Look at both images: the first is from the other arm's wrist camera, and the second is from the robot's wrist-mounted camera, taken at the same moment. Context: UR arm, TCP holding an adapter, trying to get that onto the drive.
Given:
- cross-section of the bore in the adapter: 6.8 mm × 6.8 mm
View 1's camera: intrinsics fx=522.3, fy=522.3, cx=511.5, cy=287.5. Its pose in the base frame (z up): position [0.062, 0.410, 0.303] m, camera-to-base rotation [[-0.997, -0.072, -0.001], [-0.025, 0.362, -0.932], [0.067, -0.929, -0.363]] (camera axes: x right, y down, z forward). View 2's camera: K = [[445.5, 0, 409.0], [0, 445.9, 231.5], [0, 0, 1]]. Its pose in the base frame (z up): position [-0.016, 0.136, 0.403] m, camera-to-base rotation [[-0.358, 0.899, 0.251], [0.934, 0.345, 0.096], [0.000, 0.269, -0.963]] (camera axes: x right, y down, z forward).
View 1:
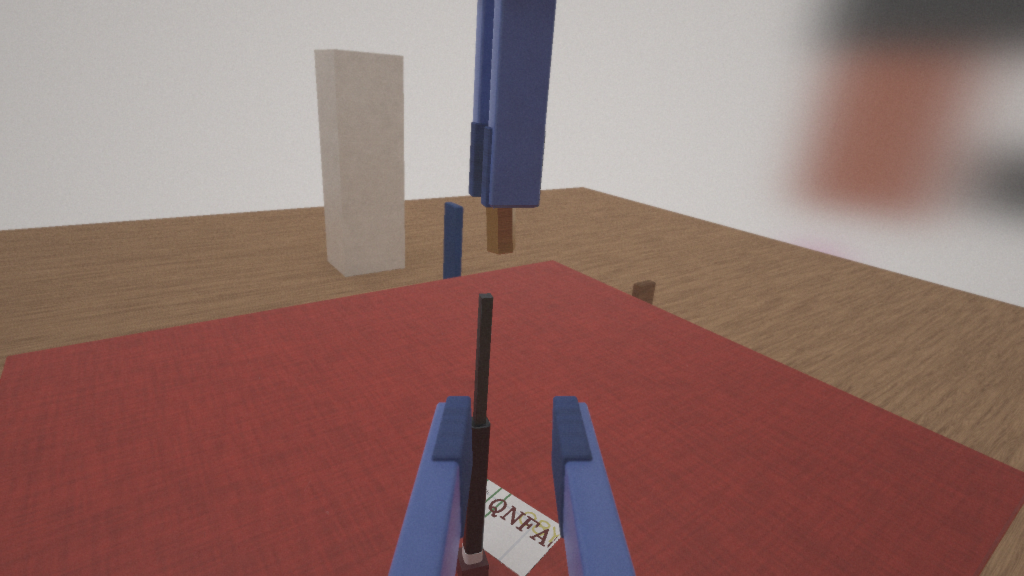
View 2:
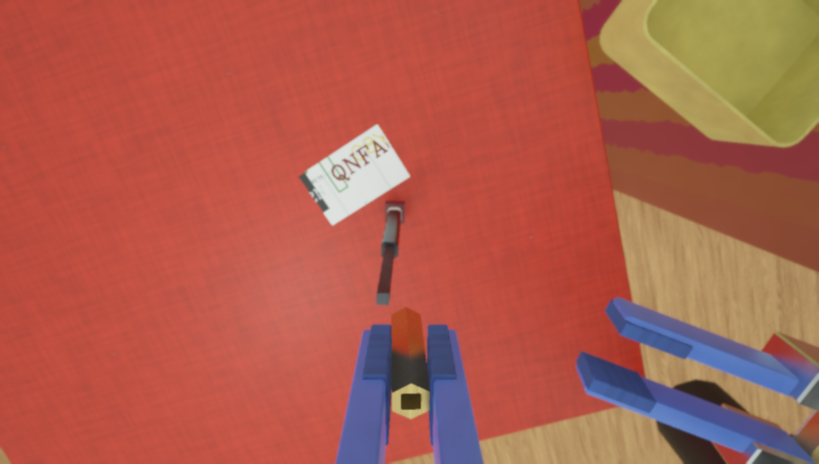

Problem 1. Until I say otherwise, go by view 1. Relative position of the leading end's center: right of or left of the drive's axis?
right
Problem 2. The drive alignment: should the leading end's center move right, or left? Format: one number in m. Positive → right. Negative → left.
-0.006
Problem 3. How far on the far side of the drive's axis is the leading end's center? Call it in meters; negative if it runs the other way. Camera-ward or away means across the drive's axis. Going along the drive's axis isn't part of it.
-0.010
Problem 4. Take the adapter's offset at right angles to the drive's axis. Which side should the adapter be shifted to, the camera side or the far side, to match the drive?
The far side, 10 mm.
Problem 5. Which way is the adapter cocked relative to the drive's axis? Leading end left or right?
right
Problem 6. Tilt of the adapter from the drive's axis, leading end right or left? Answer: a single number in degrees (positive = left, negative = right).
-4
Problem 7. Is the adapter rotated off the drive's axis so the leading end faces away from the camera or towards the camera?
away
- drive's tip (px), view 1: (486, 295)
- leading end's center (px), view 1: (501, 249)
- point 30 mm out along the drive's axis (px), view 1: (489, 240)
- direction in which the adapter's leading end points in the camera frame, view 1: [0.00, 0.90, 0.43]
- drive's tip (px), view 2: (382, 299)
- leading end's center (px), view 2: (405, 321)
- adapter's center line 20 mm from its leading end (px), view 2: (407, 349)
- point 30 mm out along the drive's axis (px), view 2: (378, 328)
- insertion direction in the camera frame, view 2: [0.00, -0.27, 0.96]
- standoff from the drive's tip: 0.029 m
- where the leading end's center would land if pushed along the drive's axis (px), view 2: (406, 294)
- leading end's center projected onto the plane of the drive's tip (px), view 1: (497, 304)
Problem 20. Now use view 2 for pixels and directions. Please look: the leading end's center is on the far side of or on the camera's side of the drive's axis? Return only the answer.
camera's side
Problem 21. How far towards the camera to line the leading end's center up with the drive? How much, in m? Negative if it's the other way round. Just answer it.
-0.004
